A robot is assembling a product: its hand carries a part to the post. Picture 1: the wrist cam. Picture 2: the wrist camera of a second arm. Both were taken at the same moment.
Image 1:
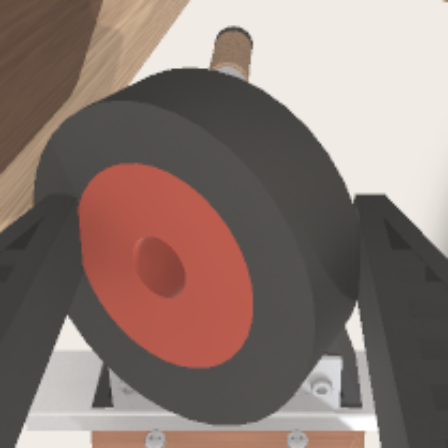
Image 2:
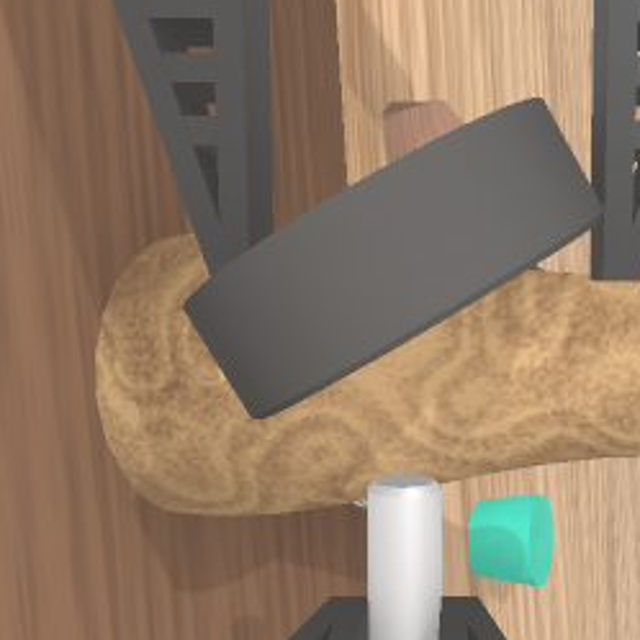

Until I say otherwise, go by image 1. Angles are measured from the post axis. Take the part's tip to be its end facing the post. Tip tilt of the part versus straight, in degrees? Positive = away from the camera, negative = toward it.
-6°
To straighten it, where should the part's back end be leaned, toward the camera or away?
It should be leaned toward the camera.
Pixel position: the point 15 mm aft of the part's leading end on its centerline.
[161, 265]
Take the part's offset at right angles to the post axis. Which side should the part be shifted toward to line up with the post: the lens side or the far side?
the far side
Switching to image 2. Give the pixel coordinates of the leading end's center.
[431, 317]
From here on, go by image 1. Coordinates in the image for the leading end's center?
[221, 216]
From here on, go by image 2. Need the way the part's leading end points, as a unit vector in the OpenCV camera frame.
[0.50, 0.86, 0.12]
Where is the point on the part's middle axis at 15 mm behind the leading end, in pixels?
[368, 212]
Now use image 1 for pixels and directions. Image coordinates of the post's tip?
[211, 175]
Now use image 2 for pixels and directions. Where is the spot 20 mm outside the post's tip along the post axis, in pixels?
[403, 318]
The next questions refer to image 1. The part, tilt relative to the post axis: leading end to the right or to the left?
right
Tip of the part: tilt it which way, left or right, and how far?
30° to the left
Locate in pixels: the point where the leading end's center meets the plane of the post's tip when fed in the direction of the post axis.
[228, 159]
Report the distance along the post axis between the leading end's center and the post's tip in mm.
20 mm
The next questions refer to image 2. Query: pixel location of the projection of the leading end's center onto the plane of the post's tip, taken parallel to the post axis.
[431, 474]
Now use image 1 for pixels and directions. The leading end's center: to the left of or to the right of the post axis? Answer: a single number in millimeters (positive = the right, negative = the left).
3
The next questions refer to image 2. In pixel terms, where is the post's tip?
[404, 480]
